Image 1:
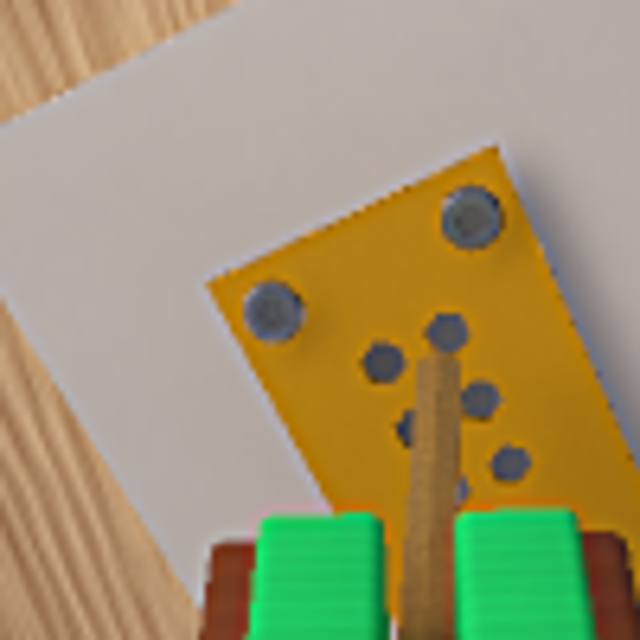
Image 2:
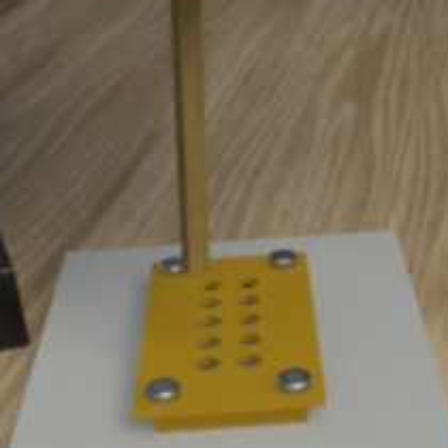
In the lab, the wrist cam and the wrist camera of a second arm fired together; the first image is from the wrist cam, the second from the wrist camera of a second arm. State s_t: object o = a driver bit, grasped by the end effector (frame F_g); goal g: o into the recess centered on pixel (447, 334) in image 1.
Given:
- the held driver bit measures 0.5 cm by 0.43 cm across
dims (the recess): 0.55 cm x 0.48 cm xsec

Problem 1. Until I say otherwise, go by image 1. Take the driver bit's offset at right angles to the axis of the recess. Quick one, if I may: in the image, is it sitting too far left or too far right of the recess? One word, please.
left
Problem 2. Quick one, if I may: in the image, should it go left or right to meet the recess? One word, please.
right
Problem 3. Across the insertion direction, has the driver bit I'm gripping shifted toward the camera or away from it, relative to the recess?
It has shifted toward the camera.
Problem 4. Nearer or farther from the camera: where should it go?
farther
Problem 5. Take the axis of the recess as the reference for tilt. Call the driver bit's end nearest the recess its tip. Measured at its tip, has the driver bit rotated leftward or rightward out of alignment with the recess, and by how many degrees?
Rightward, 2.0°
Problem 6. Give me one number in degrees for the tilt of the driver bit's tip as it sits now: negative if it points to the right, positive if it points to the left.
-2.0°
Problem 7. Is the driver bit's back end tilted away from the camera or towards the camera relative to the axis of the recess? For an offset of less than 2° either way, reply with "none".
away
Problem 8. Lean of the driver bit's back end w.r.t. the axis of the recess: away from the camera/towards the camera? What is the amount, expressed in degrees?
away, 5.6°
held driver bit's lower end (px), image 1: [439, 371]
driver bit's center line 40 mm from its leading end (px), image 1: [430, 582]
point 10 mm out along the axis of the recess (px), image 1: [449, 363]
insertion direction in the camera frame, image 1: [-0.05, -0.50, 0.87]
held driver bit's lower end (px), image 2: [196, 273]
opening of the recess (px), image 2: [207, 363]
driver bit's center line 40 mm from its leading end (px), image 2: [187, 37]
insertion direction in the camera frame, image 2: [0.04, 0.82, 0.57]
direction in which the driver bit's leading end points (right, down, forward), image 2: [-0.02, 0.86, 0.51]
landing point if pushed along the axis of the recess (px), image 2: [207, 370]
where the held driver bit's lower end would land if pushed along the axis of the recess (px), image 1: [436, 312]
